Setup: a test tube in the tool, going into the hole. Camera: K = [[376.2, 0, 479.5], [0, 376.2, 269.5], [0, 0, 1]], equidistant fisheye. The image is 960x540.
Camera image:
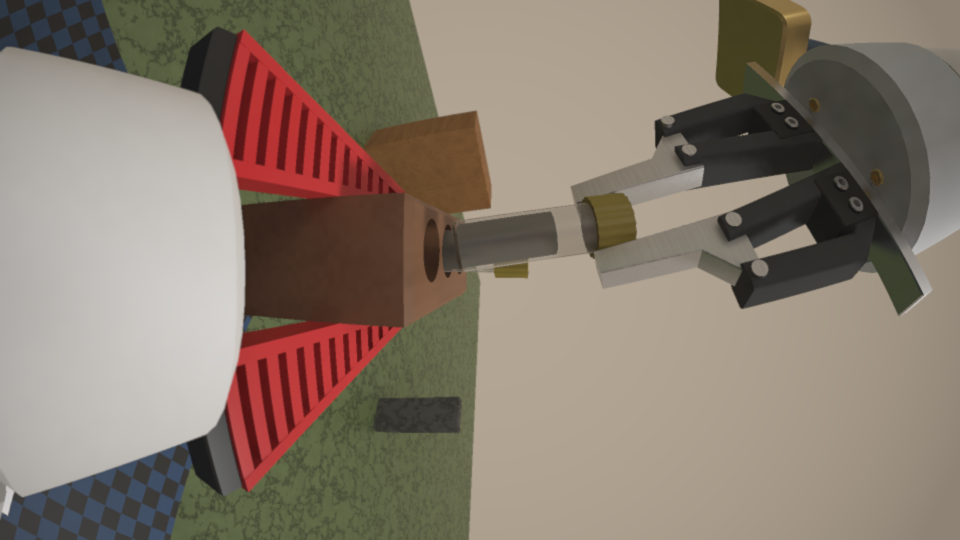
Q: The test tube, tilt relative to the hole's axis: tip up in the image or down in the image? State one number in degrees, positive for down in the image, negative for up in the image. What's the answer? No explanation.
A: 9

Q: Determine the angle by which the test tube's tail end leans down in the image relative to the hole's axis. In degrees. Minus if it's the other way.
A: -9

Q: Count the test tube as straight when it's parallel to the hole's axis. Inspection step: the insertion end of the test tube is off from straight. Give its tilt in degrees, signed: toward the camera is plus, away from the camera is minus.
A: 7°

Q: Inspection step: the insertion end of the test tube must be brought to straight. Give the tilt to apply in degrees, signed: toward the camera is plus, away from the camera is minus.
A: -7°

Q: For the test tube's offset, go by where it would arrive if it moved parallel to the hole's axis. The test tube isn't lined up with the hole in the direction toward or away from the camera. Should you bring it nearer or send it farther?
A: Farther

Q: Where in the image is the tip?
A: [456, 246]

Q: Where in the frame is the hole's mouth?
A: [432, 250]

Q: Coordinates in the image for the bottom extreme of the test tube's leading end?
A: [460, 269]

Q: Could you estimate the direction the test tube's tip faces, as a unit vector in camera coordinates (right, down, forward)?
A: [-0.99, 0.15, 0.03]

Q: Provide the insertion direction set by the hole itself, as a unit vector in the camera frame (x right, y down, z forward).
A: [-0.99, -0.01, 0.13]

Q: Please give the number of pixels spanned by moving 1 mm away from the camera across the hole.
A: 0.9

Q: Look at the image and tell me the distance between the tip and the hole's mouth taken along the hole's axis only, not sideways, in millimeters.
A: 7 mm

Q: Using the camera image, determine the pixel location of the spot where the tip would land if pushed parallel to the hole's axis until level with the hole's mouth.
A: [429, 246]

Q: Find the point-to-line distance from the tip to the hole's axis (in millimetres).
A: 3 mm
